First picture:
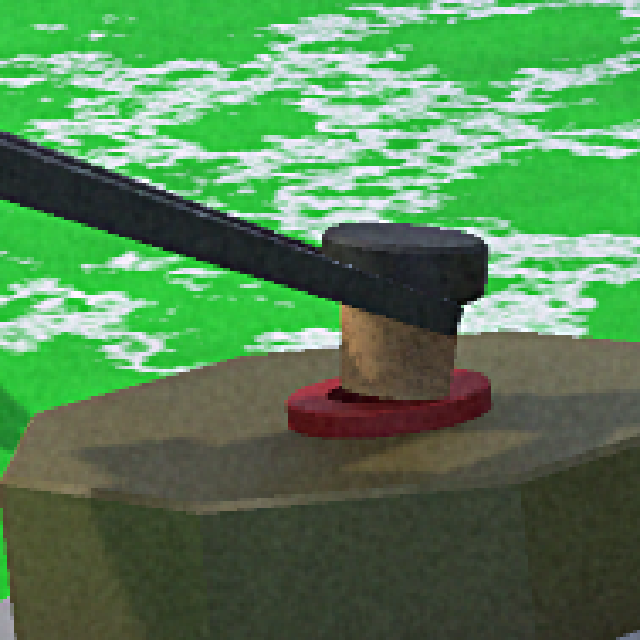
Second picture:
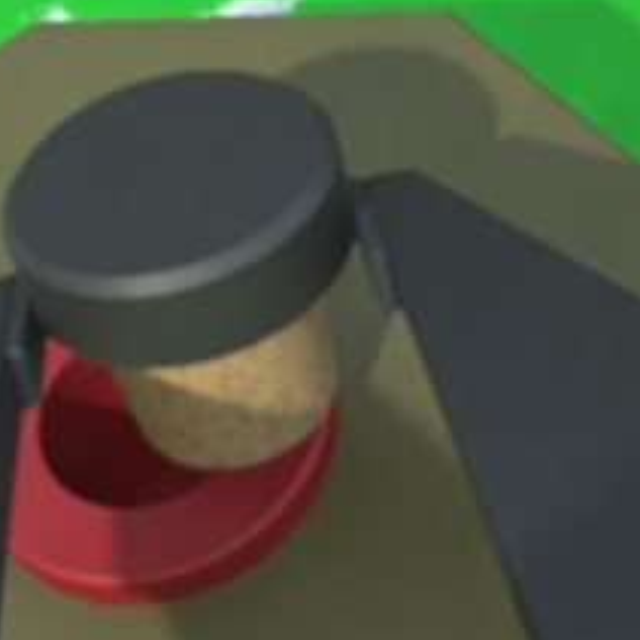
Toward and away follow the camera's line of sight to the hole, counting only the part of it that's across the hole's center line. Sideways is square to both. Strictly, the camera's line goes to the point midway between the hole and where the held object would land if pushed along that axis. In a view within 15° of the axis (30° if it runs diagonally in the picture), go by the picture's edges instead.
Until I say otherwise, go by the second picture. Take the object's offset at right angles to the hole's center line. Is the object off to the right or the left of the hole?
It's off to the right.
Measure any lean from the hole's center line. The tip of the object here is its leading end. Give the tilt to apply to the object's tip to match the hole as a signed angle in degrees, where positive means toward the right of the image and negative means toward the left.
+4.3°
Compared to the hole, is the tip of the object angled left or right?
Left.
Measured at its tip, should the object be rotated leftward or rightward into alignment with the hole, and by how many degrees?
Rightward, 4.3°
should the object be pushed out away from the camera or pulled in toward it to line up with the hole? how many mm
pushed out away from the camera, 3.6 mm
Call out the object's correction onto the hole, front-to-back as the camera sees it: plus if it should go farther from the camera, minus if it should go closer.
+3.6 mm
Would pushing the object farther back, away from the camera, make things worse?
No
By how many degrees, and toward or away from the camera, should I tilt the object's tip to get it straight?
9.1 degrees, away from the camera.
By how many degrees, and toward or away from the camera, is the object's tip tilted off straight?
9.1 degrees, toward the camera.
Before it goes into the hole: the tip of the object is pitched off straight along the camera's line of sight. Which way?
Toward the lens
